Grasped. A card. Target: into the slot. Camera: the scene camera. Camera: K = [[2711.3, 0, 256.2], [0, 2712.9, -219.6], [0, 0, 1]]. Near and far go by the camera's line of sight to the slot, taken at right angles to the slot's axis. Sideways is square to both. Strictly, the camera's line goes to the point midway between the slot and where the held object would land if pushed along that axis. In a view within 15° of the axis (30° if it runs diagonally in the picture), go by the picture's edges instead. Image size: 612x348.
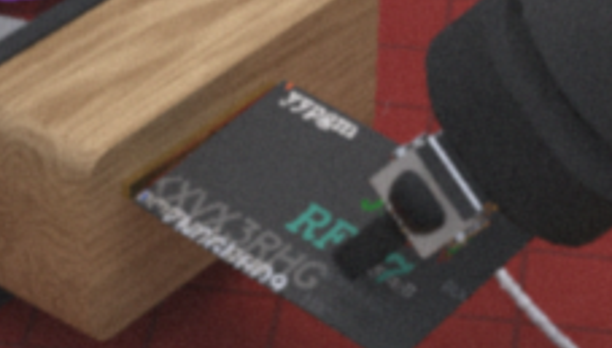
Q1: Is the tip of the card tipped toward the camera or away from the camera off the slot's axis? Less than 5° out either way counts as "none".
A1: none
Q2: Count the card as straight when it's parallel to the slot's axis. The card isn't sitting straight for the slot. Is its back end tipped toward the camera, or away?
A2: Toward
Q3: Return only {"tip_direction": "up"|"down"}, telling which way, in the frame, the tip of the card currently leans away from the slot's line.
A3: {"tip_direction": "up"}
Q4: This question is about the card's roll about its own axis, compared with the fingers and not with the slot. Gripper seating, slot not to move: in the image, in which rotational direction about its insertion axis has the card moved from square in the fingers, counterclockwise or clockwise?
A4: Counterclockwise
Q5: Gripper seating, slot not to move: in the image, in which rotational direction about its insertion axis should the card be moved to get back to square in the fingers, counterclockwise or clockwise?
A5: Clockwise
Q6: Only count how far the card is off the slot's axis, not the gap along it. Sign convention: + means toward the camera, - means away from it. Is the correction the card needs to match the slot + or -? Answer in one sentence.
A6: The correction is -.
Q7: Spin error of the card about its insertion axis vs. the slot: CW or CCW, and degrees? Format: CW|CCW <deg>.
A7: CCW 12
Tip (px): (210, 139)
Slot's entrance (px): (204, 140)
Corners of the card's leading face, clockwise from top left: (136, 197), (280, 81), (280, 84), (137, 199)
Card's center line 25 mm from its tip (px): (281, 182)
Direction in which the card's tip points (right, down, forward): [-0.71, -0.34, 0.62]
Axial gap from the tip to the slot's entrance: 2.7 mm
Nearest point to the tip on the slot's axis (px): (213, 144)
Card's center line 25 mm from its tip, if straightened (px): (288, 177)
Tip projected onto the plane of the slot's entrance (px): (201, 135)
